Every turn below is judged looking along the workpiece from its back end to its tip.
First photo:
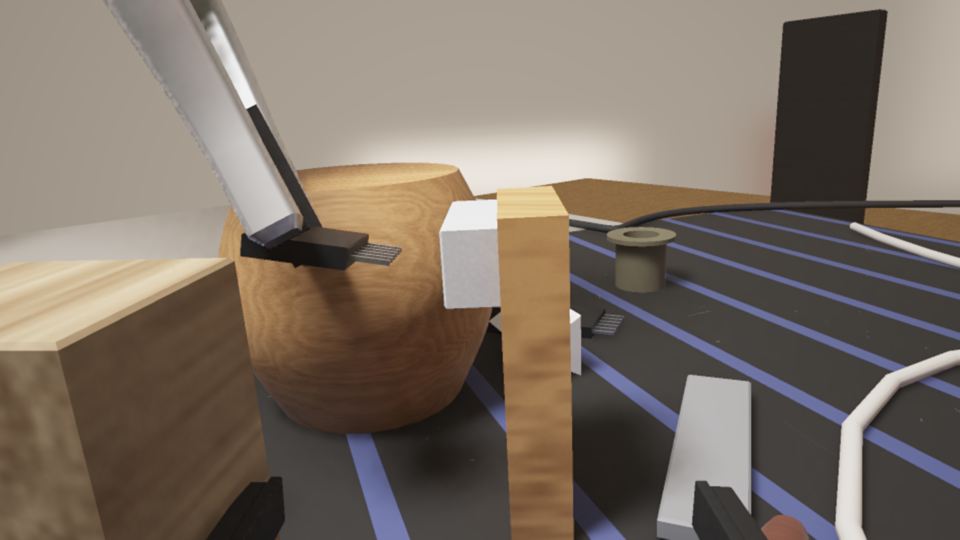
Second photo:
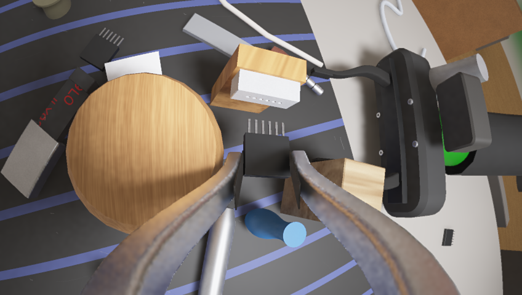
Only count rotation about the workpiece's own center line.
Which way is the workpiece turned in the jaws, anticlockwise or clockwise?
Clockwise
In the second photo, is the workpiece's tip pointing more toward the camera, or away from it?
Away
